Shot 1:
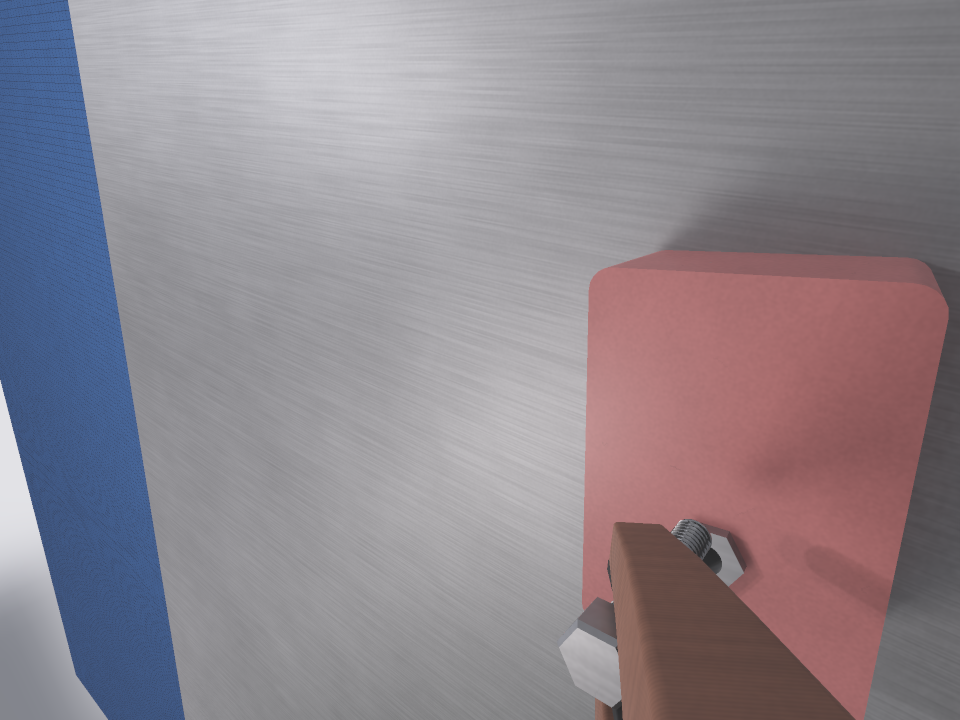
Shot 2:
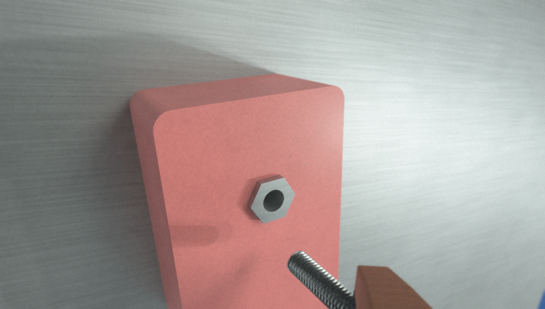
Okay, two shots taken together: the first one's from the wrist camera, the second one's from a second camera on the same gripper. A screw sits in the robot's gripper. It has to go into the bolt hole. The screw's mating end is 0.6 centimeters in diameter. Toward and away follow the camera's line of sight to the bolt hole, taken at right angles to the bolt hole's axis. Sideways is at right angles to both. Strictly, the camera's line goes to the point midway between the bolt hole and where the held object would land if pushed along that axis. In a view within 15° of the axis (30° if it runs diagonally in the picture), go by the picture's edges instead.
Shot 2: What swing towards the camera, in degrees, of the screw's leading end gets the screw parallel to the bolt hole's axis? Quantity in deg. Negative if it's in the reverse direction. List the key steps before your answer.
If it were straight, the screw would be seen about 48° from end-on
It's seen about 52° from end-on
Its tail end leans 52 - 48 = 4° farther from the camera, so its leading end points closer to the camera
So: -4
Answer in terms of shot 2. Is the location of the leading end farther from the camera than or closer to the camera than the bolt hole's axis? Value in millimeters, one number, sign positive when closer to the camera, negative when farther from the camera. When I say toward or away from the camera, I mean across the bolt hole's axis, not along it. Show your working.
Shot 2: leading end at (296, 260), bolt hole at (273, 200)
Shot 1: leading end at (693, 535), bolt hole at (703, 559)
Let g be the gap along the axis, d the offset away from shot 2's camera, and s the offset downward in shot 2
s ≈ 7.4 mm
In shot 2 it looks 13.5 mm out along the axis: 0.64 g + 0.77 d - 0.05 s = 13.5
In shot 1 it looks -2.5 mm out along the axis: 0.6 g - 0.48 d - 0.64 s = -2.5
Solving: g = 10.9 mm, d = 9.0 mm
So: -9.0
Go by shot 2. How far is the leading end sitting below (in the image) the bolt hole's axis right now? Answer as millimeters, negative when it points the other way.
7.4
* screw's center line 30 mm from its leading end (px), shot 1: (606, 651)
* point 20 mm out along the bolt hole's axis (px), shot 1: (669, 630)
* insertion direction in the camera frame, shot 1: [0.58, -0.25, 0.78]
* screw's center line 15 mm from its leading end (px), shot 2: (338, 298)
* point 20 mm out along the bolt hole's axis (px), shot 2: (319, 238)
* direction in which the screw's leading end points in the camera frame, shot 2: [-0.55, -0.31, 0.77]
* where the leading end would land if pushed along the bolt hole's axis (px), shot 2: (274, 238)
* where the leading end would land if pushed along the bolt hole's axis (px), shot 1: (711, 503)
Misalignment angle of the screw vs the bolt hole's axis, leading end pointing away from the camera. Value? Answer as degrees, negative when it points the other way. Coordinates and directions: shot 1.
1
